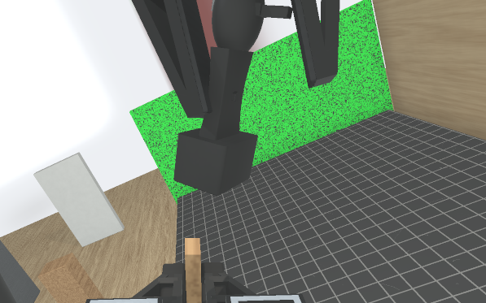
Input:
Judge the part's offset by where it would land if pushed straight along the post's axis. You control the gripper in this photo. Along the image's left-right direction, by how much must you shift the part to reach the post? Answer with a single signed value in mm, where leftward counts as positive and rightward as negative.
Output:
+5.9 mm
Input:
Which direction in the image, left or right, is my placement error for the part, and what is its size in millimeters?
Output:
Right, 5.9 mm
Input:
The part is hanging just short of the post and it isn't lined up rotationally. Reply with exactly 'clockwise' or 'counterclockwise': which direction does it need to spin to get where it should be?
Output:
counterclockwise
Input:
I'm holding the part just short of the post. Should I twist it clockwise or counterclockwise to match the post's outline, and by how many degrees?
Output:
Counterclockwise, 34 degrees.
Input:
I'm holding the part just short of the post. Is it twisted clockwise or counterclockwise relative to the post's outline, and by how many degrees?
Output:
Clockwise, 34 degrees.
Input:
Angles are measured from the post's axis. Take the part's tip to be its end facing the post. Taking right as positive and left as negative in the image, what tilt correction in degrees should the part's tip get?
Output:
8°
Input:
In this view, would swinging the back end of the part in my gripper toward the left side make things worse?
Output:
No
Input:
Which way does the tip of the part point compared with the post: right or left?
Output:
Left
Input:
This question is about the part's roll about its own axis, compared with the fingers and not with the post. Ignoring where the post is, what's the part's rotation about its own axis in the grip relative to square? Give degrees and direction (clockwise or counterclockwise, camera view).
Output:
19° clockwise
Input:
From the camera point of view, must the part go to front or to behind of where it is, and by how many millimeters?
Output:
To behind, 4.0 mm
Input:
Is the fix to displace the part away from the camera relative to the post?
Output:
Yes
